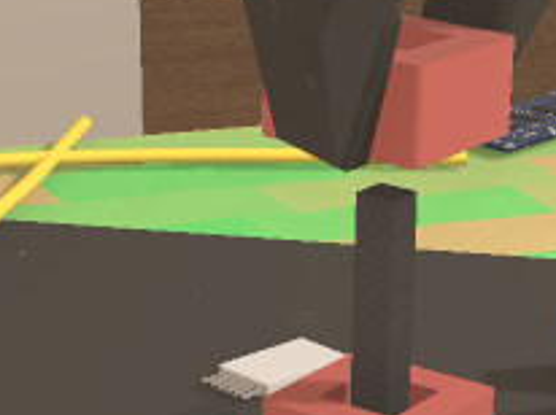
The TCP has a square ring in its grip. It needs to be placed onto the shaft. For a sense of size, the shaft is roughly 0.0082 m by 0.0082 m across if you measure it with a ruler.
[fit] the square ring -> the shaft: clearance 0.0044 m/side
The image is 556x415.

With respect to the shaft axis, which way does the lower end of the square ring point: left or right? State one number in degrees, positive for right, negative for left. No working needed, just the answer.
0
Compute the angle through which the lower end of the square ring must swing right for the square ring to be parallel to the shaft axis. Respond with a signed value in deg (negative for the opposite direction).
0
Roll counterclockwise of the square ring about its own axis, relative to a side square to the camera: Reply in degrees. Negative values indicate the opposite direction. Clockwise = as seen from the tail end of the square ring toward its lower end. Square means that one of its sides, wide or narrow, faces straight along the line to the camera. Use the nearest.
-32
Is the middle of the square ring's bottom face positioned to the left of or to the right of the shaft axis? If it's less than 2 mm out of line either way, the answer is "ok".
ok
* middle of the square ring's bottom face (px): (387, 134)
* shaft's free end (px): (386, 191)
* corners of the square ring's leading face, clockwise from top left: (258, 135), (361, 102), (511, 133), (416, 171)
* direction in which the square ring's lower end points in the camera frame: [-0.07, 0.89, 0.44]
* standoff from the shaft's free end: 11 mm
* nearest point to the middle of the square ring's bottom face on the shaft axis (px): (388, 133)
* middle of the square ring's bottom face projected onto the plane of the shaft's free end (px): (385, 192)
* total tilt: 0°
